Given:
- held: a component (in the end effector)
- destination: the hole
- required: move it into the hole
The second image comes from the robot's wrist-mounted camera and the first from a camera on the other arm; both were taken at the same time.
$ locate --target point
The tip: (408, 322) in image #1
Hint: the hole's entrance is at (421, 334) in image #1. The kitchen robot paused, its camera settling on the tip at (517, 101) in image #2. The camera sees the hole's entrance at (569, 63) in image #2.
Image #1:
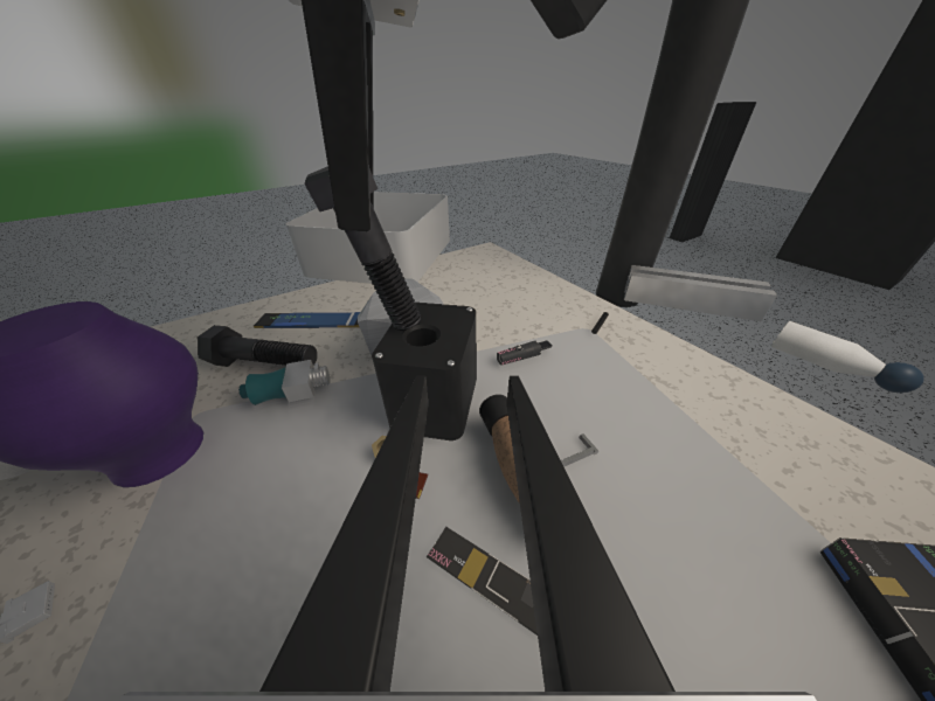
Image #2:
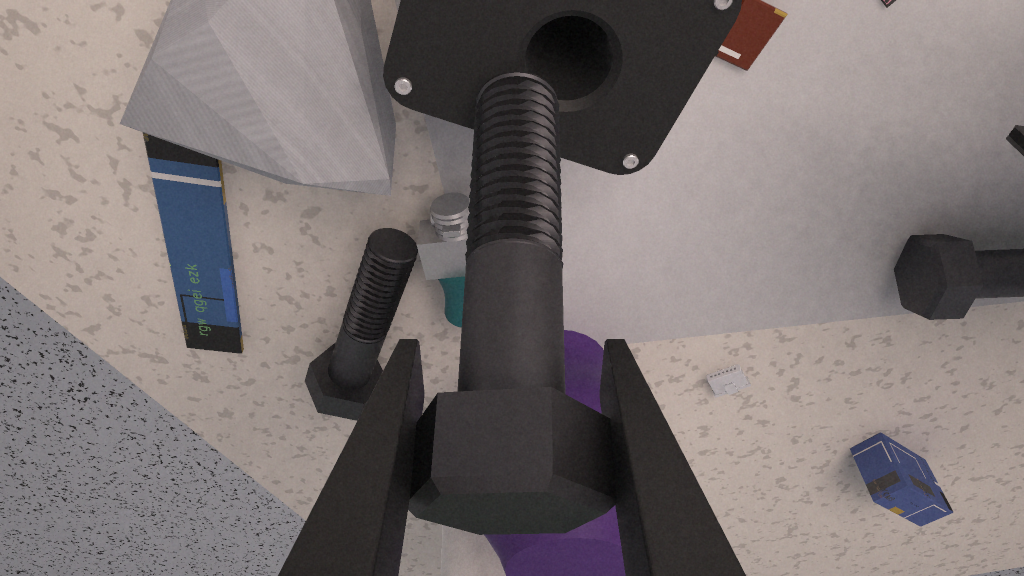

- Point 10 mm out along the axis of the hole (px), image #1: (420, 321)
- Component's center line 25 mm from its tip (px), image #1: (392, 289)
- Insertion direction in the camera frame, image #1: [0.02, 0.79, 0.61]
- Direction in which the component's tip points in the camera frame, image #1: [0.28, 0.75, 0.60]
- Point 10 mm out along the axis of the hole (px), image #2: (572, 83)
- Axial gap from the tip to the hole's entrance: 3.1 mm
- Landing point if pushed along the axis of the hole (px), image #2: (517, 95)
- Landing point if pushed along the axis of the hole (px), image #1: (408, 325)

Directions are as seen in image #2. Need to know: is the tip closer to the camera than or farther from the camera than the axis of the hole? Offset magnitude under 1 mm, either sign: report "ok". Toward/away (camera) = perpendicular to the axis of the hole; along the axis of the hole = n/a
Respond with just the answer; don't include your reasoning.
Farther

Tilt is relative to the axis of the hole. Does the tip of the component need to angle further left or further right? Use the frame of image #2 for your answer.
Further left

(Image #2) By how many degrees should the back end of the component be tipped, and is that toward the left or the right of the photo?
4°, toward the right.

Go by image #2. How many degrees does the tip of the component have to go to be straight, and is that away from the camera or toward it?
15°, away from the camera

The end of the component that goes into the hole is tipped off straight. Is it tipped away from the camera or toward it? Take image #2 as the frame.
toward
